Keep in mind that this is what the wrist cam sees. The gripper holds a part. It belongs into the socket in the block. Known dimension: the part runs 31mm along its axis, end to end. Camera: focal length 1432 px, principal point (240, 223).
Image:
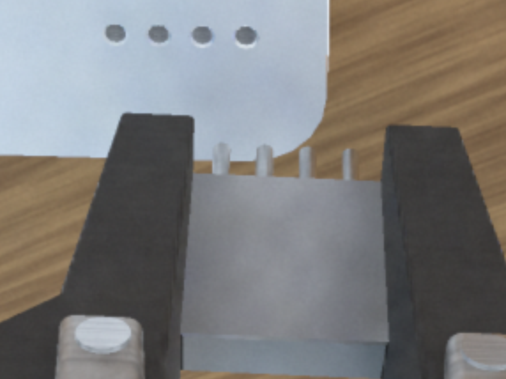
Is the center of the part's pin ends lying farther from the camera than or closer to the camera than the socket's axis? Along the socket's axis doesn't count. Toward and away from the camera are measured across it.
farther

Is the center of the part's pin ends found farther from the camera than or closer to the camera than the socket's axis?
farther

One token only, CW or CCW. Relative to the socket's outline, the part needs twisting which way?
CCW

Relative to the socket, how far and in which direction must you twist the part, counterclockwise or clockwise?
Twist it 4° counterclockwise.

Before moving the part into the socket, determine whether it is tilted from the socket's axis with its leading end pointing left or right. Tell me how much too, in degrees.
left, 3°

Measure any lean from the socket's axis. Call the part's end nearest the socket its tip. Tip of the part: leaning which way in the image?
Left

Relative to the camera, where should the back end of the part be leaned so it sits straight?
Toward the camera

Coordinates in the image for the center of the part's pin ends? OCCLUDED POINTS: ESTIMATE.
(286, 151)

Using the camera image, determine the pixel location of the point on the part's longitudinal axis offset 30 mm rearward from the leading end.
(283, 348)

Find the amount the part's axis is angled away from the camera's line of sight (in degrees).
43°

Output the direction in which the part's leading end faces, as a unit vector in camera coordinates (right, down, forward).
[0.03, -0.72, 0.70]

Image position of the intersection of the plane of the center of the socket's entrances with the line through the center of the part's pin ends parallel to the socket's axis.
(288, 130)

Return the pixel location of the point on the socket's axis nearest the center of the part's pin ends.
(175, 56)
